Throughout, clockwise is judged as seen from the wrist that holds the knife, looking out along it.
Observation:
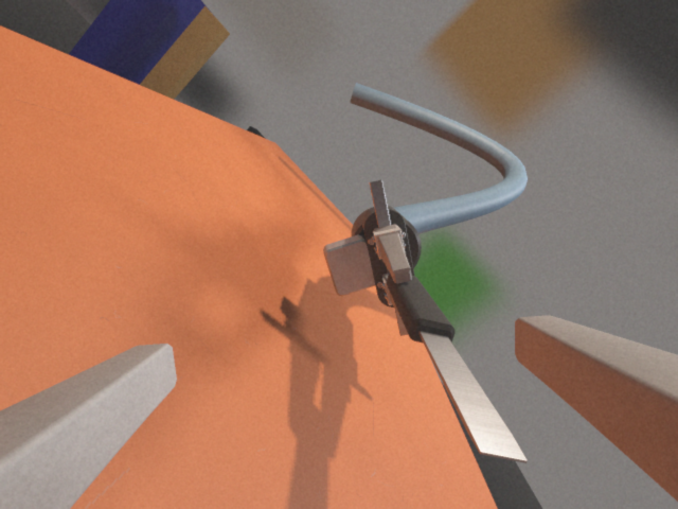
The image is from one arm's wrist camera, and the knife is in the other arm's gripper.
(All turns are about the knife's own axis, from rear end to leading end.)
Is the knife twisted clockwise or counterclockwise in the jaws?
counterclockwise
